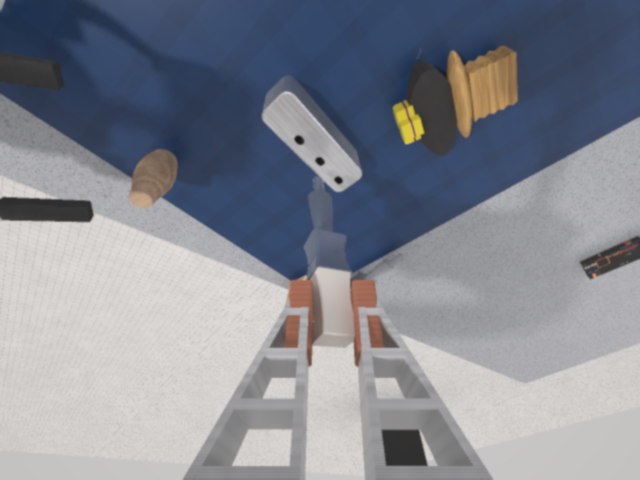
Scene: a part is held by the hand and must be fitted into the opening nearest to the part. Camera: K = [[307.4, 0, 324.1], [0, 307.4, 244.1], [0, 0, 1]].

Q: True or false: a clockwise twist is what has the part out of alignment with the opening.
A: False
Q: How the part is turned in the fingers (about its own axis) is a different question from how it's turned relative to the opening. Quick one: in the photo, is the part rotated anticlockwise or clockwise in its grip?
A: It's rotated clockwise in its grip.
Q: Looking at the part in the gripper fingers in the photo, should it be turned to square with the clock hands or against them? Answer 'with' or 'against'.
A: against
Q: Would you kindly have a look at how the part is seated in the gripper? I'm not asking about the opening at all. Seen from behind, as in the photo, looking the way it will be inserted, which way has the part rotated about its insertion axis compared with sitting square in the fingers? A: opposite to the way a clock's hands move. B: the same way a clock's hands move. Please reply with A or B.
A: B
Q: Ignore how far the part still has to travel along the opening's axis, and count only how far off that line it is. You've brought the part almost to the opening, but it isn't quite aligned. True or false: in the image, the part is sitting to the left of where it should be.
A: True
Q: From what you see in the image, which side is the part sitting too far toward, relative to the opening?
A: The left
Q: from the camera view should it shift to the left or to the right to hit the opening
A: to the right
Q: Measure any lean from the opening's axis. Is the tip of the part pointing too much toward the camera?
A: Yes
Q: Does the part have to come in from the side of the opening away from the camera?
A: Yes
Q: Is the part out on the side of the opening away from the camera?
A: Yes
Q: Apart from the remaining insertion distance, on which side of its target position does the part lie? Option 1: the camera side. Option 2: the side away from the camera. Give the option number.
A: 2
